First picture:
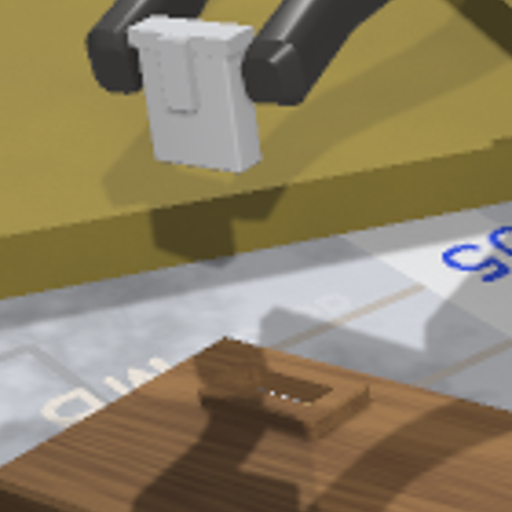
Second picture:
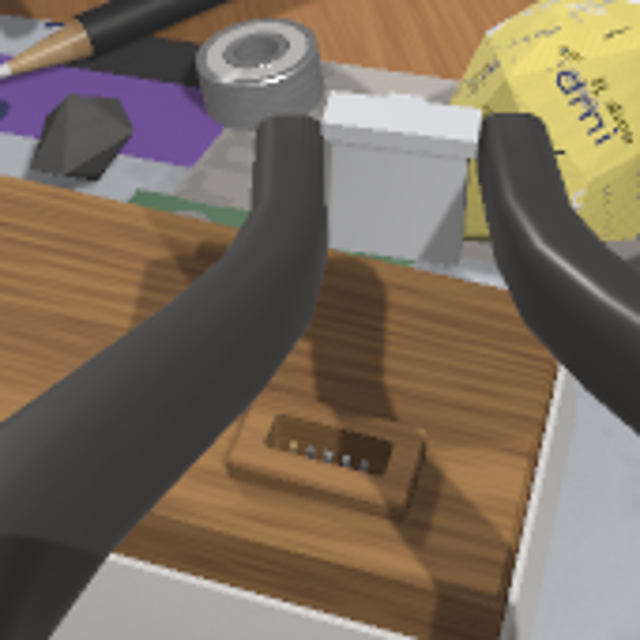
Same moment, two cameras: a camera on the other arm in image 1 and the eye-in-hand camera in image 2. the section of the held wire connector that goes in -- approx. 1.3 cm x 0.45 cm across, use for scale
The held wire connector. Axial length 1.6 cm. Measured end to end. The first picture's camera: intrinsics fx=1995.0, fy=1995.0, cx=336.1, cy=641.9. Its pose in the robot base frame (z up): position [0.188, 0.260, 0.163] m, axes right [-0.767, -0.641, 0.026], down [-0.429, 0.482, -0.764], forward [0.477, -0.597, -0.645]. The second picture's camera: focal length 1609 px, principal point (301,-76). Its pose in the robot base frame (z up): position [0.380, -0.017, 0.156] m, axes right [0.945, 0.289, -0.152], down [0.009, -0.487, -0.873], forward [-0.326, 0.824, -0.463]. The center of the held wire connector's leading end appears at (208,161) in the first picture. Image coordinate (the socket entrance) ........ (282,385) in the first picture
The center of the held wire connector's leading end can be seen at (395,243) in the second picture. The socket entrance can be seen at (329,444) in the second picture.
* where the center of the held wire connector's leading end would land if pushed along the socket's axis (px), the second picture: (380,446)
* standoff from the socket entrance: 29 mm
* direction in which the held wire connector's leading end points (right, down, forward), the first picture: [0.10, 0.83, 0.55]
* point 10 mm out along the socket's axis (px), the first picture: (271,312)
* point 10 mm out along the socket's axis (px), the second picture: (332,378)
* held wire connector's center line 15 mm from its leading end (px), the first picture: (190,35)
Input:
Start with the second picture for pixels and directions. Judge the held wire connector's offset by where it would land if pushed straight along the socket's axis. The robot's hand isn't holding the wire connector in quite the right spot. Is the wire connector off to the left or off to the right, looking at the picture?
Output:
It's off to the right.
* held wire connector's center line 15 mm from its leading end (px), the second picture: (402,123)
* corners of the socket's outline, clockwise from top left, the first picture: (229,382), (255,367), (335,388), (309,405)
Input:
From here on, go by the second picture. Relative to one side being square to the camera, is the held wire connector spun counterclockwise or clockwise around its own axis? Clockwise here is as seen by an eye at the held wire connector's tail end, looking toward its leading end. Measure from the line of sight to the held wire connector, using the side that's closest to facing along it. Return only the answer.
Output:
clockwise
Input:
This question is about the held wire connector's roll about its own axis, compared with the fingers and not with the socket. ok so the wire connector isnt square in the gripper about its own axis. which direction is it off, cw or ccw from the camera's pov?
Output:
cw
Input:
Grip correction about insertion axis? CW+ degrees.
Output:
-10.7°
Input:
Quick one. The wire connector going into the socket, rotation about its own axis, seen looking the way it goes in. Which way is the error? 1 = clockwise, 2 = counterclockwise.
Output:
2
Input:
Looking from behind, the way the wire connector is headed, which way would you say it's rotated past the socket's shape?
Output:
Counterclockwise.
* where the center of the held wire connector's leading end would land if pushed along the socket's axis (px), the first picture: (243,381)
